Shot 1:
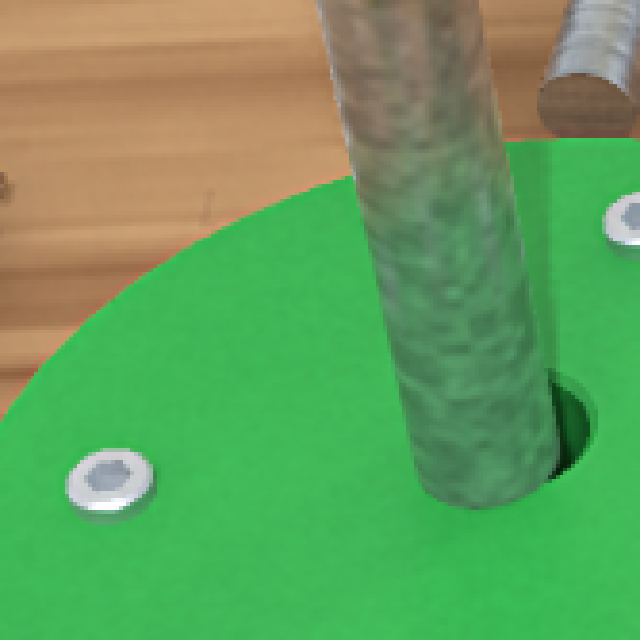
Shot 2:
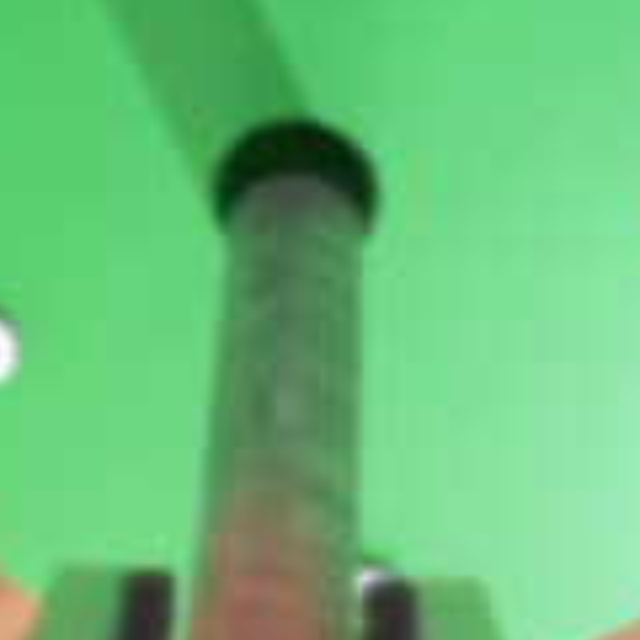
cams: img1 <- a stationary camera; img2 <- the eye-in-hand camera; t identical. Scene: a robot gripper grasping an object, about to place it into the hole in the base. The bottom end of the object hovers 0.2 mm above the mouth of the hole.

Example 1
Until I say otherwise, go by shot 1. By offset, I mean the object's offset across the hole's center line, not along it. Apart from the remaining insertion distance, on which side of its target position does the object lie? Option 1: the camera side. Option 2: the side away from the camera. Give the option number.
1

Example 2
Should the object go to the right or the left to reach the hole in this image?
The right

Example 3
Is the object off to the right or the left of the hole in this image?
The left

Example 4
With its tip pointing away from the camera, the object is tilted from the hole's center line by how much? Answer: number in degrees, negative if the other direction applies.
0

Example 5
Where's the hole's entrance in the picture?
(505, 428)

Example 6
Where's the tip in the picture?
(487, 457)

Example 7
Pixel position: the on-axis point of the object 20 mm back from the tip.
(431, 171)

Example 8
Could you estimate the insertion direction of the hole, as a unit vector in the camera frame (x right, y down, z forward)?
[-0.01, 0.76, 0.65]

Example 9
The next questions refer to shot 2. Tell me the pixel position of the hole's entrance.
(295, 195)

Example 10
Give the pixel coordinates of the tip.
(295, 235)

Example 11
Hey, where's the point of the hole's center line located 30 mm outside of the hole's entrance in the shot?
(285, 503)

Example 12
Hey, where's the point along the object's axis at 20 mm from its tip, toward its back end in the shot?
(283, 430)

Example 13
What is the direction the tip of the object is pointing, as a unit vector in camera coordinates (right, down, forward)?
[0.03, -0.44, 0.89]

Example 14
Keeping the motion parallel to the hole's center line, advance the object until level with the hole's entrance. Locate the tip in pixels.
(295, 234)

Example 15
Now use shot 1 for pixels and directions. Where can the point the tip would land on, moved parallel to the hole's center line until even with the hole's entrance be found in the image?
(488, 459)
